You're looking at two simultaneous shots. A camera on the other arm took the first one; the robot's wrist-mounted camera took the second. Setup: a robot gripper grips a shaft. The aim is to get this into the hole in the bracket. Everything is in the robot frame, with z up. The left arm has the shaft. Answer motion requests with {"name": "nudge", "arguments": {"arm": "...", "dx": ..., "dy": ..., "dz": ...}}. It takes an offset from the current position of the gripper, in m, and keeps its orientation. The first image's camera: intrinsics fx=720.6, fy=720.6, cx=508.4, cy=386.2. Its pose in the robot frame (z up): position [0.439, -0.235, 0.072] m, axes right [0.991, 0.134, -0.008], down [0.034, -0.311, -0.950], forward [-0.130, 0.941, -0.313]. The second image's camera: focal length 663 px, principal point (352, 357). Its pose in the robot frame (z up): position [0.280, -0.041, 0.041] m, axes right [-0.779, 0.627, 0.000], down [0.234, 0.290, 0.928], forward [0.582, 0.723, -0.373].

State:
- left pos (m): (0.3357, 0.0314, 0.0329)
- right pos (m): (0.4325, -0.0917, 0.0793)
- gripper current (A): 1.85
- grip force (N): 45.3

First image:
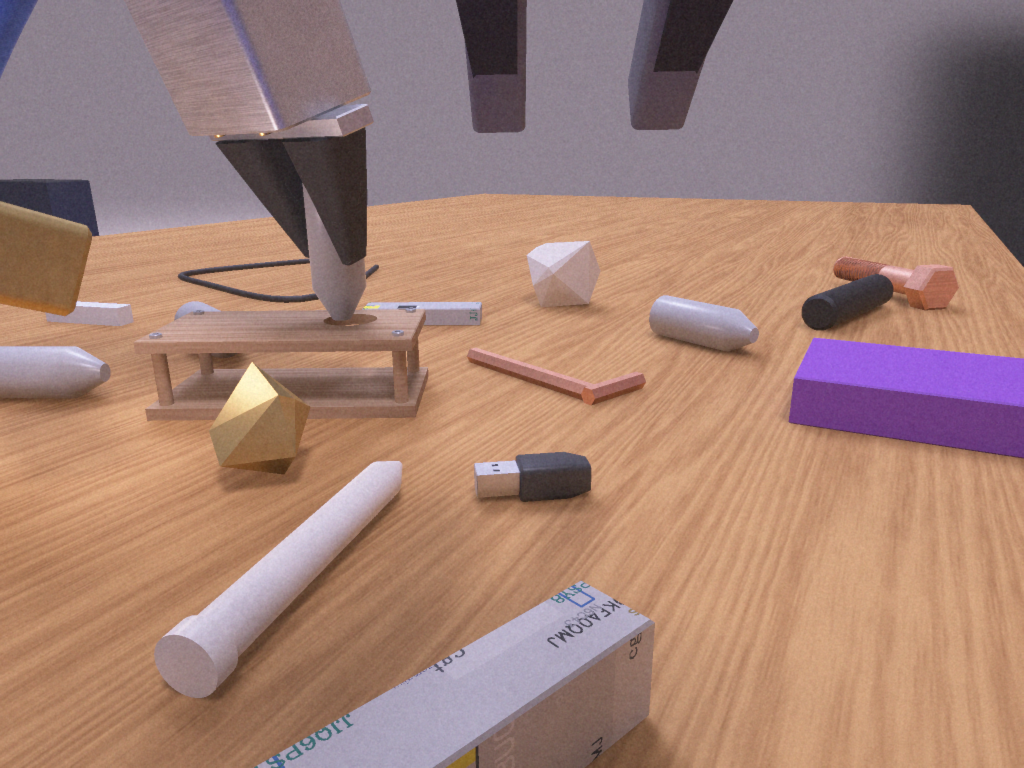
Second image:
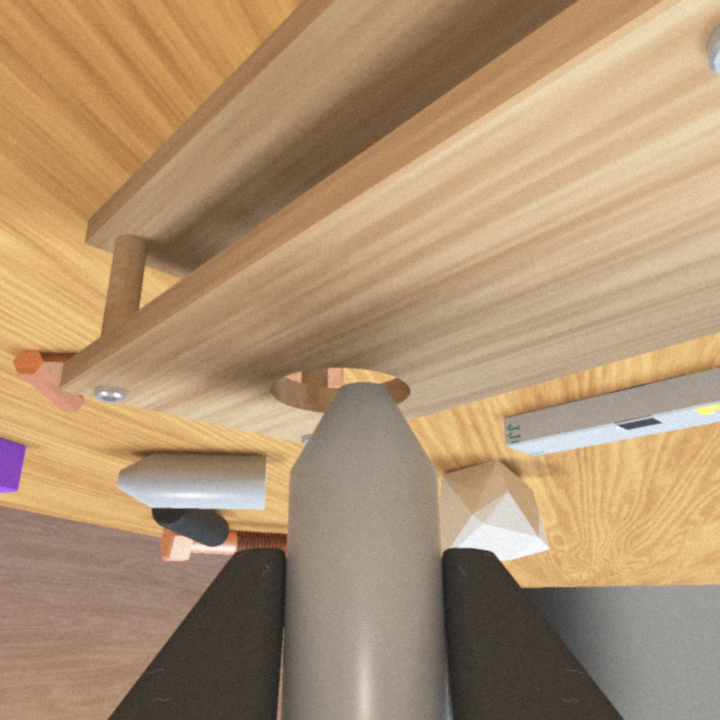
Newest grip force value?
45.3 N

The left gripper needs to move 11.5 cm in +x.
{"name": "nudge", "arguments": {"arm": "left", "dx": 0.1150, "dy": 0.0000, "dz": 0.0000}}
